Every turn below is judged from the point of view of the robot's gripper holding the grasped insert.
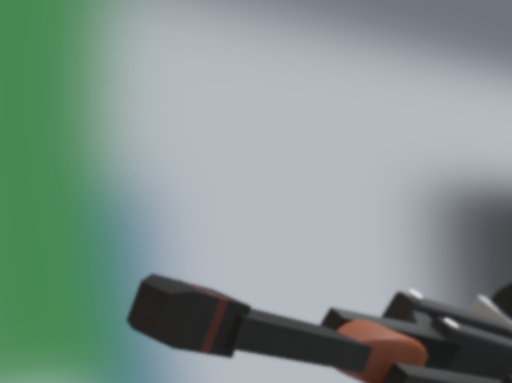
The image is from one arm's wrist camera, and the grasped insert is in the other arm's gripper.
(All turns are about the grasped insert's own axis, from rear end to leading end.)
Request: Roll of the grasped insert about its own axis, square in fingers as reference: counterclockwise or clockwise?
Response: Clockwise
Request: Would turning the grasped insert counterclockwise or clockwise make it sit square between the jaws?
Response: Counterclockwise
